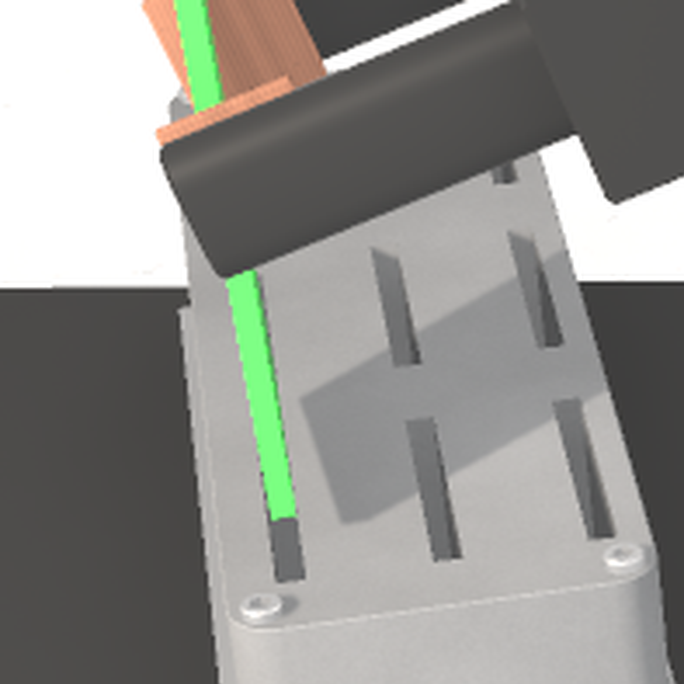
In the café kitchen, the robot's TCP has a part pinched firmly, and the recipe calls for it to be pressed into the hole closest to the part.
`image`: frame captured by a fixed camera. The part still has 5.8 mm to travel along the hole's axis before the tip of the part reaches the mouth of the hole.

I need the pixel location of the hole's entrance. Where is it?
(280, 507)

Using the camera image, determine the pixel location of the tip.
(275, 454)

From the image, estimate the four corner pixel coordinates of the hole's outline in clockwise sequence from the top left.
(256, 440), (285, 436), (306, 579), (275, 583)

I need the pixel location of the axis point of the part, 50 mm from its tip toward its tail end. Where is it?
(221, 165)

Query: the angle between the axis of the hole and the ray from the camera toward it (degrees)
62 degrees

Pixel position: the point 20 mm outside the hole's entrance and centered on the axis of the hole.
(263, 397)

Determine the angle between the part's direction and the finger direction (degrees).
75 degrees

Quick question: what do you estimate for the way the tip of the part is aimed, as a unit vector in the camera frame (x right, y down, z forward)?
[0.07, 0.85, 0.52]

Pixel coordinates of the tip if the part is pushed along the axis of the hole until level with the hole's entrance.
(280, 485)

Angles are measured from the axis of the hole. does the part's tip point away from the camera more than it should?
no

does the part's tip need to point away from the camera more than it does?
yes

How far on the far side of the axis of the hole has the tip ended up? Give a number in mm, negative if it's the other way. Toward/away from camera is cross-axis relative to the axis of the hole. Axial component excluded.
7.6

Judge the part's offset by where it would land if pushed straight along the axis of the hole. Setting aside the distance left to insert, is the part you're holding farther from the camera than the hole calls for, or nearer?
Farther
